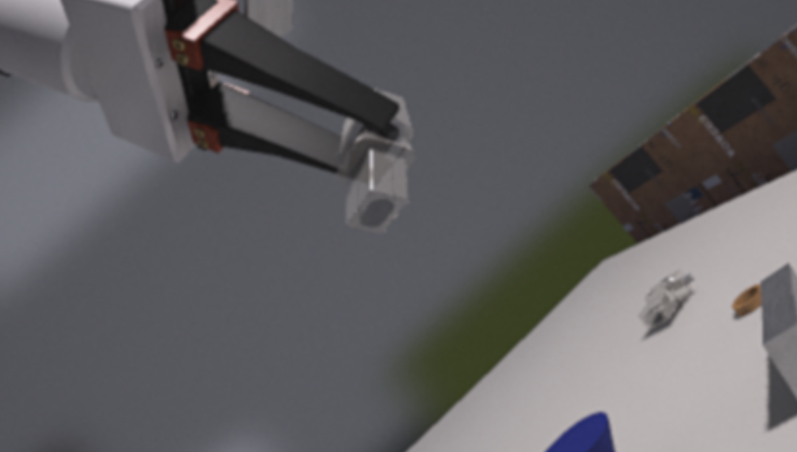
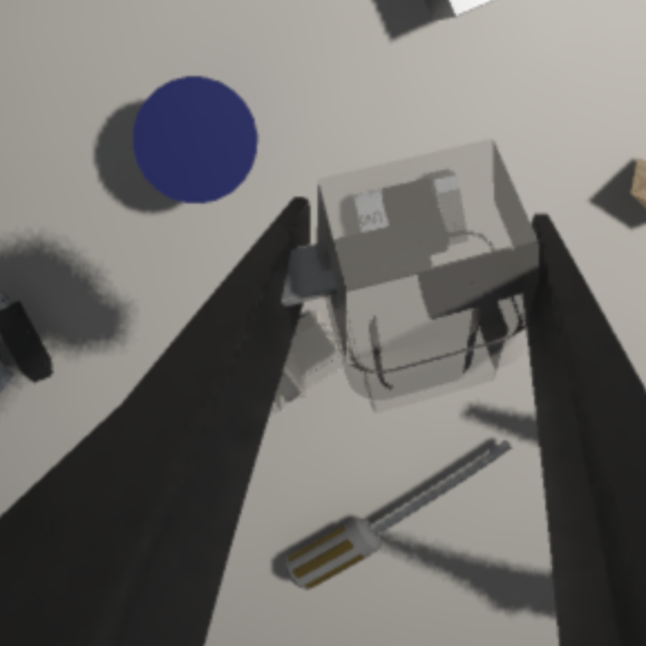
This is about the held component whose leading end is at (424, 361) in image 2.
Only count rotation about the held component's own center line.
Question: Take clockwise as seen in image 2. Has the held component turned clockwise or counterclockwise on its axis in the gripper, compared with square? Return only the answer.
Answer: counterclockwise
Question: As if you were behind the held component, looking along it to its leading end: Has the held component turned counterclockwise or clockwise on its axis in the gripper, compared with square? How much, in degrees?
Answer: counterclockwise, 20°
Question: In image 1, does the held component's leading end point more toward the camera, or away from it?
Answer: toward
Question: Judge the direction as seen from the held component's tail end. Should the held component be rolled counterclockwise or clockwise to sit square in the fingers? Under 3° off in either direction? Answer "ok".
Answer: clockwise
